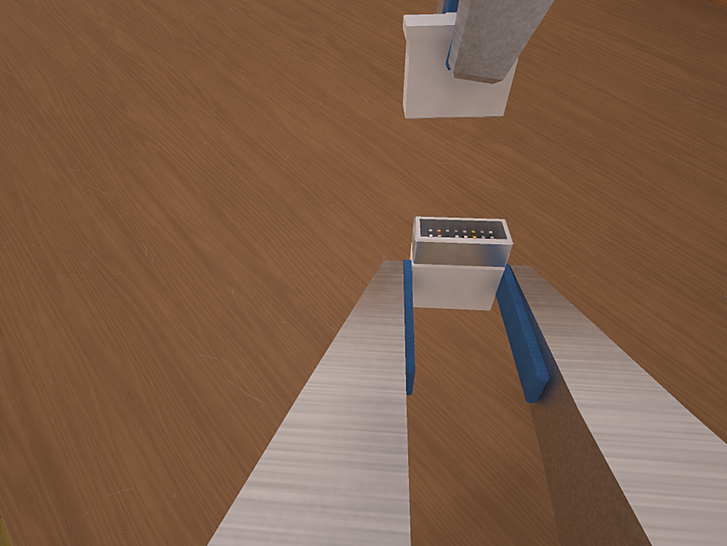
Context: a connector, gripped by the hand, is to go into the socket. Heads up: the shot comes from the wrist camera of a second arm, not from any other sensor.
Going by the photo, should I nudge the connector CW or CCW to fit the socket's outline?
Nudge it 4.5° CW.

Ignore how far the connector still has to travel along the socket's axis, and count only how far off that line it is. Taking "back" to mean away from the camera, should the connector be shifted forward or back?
forward

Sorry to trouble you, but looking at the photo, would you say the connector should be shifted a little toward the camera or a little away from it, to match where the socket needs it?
toward

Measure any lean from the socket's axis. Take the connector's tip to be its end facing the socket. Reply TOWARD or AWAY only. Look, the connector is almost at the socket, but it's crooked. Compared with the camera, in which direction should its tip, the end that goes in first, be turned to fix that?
TOWARD

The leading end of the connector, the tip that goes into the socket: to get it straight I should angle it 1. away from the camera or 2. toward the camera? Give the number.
2

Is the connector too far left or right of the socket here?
left

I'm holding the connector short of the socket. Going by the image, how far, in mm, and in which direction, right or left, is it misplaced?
6.6 mm, left
